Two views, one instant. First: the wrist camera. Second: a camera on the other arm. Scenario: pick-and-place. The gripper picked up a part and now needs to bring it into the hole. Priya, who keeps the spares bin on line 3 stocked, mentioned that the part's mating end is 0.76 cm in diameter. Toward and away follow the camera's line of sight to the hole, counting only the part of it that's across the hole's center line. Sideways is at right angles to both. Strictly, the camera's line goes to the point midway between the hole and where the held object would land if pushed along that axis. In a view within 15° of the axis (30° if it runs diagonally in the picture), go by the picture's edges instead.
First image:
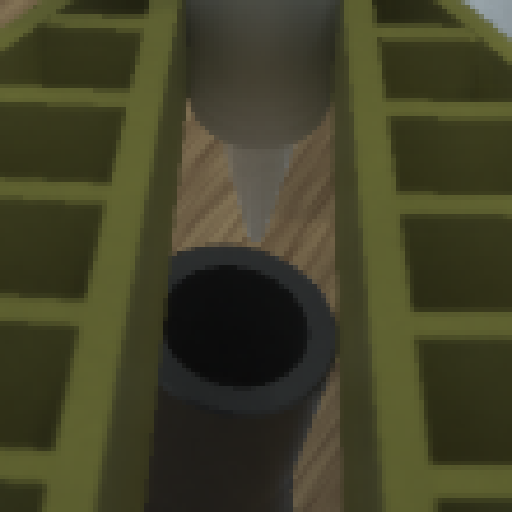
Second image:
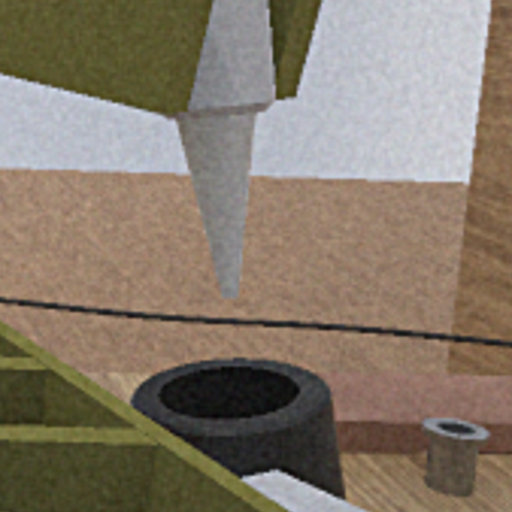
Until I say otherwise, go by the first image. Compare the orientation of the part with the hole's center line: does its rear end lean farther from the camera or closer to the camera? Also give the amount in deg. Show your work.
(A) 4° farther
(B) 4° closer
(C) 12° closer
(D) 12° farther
If it were straight, the part would be seen about 39° from end-on
It's seen about 35° from end-on
Its rear end leans 39 - 35 = 4° closer to the camera, so its leading end points farther from the camera
=> B

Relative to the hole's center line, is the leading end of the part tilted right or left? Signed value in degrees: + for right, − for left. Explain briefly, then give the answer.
Leading end at [255, 234]
20 mm back along its center line: [259, 90]
If it were straight, that would be at [298, 82]
The difference has a component of 34.5 px left
At about 12.7 px/mm, that's 34.5 / 12.7 = 2.7 mm
Its rear end leans asin(2.7 / 20) = 8° that way, so its leading end points right
=> 8
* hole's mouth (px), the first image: [235, 325]
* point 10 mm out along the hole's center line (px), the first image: [253, 261]
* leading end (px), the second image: [230, 297]
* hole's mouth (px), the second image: [227, 392]
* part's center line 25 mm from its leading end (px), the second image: [210, 52]
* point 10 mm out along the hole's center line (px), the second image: [213, 301]
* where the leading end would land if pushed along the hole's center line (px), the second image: [245, 397]
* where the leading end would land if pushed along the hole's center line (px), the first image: [236, 305]
